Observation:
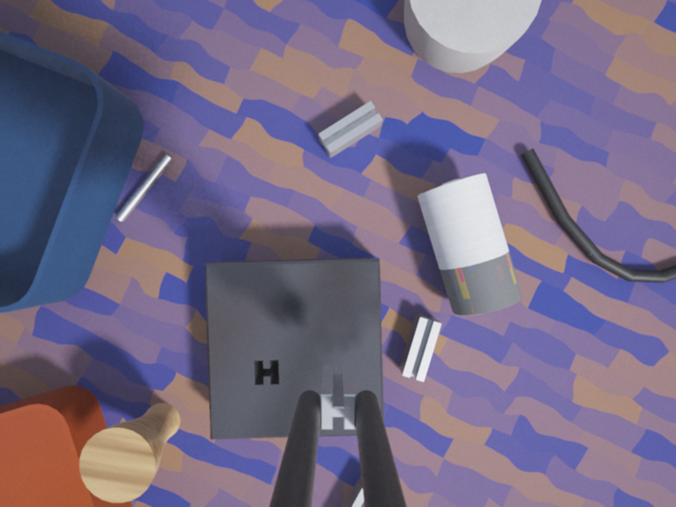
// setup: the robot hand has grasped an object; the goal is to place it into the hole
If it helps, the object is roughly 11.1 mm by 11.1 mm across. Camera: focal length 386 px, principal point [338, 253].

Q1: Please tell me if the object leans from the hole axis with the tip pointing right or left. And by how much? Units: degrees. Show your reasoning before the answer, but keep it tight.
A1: Tip at [337, 378]
30 mm back along its center line: [338, 410]
If it were straight, that would be at [338, 410]
The difference has a component of 0.0 px right
At about 3.17 px/mm, that's 0.0 / 3.17 = 0.0 mm
Its rear end leans asin(0.0 / 30) = 0° that way
Final answer: 0°
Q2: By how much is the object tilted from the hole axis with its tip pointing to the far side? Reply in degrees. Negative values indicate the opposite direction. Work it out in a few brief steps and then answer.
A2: If it were straight, the object would be seen about 19° from end-on
It's seen about 19° from end-on
Its rear end leans 19 - 19 = 0°
Final answer: 0
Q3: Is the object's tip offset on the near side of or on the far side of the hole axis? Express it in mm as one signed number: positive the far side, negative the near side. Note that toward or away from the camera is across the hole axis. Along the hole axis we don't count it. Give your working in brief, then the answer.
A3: Tip at [337, 378], hole at [266, 372]
Gap along the axis ≈ 28.2 mm
Pushed straight in, it lands at [337, 357]
Its miss has a component of 34.9 px to the near side
Scale that way ≈ 2.13 px/mm
Offset = 34.9 / 2.13 = 16.4 mm
Final answer: -16.4
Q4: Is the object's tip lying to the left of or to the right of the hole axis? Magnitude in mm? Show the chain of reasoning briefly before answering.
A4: Tip at [337, 378], hole at [266, 372]
Gap along the axis ≈ 28.2 mm
Pushed straight in, it lands at [337, 357]
Its miss has a component of 64.0 px right
Scale that way ≈ 2.14 px/mm
Offset = 64.0 / 2.14 = 29.9 mm
Final answer: 29.9 mm right
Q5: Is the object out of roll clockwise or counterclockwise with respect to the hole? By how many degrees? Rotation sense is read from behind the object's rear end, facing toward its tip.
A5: 2° clockwise
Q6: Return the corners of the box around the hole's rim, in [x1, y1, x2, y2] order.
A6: [254, 360, 278, 384]
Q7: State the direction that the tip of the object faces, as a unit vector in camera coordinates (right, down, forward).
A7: [0.00, -0.02, 1.00]
